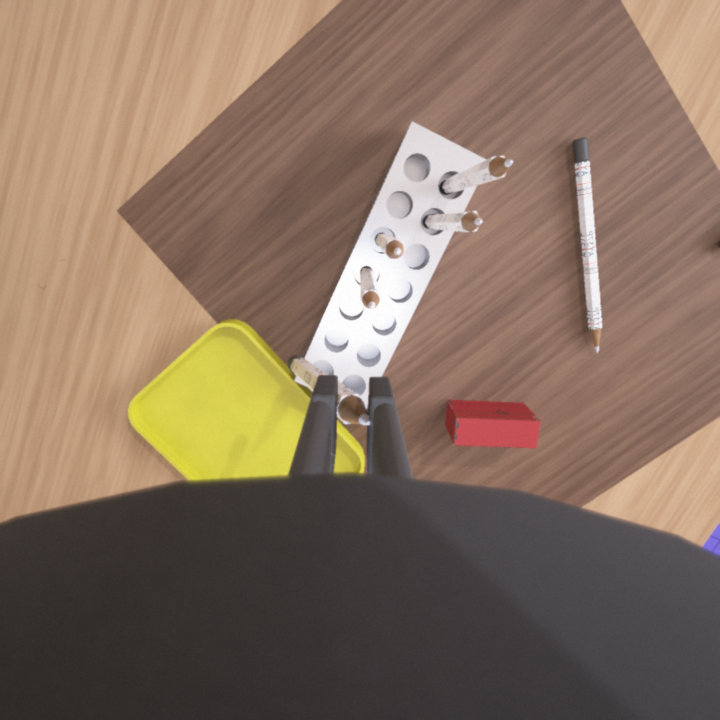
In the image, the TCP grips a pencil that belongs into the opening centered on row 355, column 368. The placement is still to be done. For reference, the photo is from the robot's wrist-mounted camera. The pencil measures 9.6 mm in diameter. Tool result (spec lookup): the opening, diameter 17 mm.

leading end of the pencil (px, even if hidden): (295, 363)
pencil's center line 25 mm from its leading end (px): (302, 368)
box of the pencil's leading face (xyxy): [288, 356, 302, 370]
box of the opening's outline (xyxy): [356, 343, 381, 367]
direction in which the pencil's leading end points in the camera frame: [-0.25, -0.09, 0.96]
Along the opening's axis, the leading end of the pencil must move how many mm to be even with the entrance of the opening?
Can't tell exactly when looking along the axis: probably 62 to 98 mm. A side view would settle it.
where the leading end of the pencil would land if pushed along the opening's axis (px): (308, 335)
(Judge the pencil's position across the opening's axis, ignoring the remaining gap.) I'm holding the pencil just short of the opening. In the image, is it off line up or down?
up
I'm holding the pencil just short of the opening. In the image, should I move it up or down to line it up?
down
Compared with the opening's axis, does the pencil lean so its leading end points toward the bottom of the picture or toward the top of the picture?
down
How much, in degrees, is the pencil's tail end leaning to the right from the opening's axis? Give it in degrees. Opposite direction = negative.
14
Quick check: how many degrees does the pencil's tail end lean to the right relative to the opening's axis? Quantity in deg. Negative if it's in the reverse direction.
14
